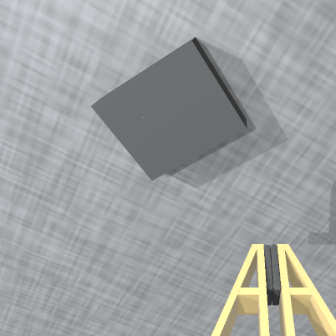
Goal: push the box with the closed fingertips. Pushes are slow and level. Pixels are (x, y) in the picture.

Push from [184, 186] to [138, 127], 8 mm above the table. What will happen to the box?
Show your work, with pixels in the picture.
In the picture, it goes mostly up.
The center of mass is at [172, 113].
The push's line passes left of the center of mass.
Pushing up, left of the center of mass, turns it clockwise.
Answer: It slides, and turns clockwise by about 35° (seen from above).
